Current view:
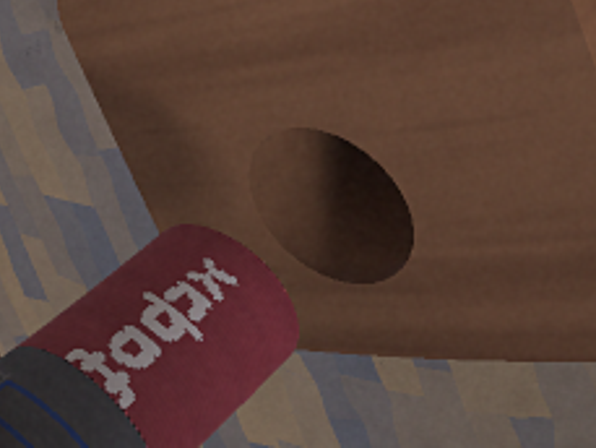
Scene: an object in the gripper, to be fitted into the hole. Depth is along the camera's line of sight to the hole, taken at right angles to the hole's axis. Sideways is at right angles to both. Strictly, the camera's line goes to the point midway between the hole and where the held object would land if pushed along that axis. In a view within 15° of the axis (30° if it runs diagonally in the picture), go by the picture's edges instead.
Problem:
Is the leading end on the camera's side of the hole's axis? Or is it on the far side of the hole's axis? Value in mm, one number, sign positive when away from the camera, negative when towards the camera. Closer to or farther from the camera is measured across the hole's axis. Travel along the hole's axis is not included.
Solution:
4
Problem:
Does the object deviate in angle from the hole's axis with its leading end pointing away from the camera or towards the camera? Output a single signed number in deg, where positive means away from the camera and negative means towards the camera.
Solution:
0
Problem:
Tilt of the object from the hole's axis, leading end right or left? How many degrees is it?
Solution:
0°
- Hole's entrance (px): (328, 208)
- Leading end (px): (225, 295)
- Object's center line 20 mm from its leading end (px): (85, 417)
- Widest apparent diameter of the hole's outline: 189 px
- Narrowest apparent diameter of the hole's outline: 126 px
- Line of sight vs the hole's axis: 50°
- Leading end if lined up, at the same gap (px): (248, 287)
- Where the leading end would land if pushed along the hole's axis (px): (305, 218)
